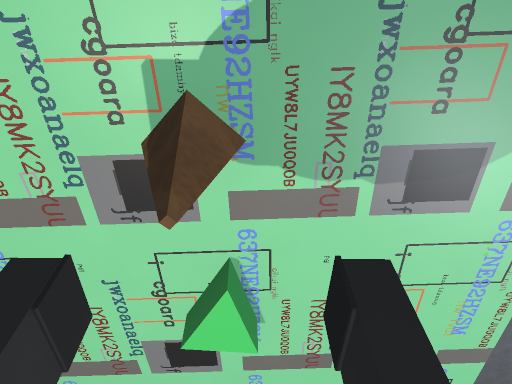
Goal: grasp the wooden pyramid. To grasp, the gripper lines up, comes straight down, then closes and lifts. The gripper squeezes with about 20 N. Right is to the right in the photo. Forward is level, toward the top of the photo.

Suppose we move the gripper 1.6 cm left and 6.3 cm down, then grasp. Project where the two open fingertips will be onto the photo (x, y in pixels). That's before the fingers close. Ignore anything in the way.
[104, 166] and [259, 168]

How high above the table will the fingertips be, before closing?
3.5 cm

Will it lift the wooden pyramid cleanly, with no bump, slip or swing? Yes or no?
Yes

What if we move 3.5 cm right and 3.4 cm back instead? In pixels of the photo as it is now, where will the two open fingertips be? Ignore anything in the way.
[227, 360] and [428, 359]
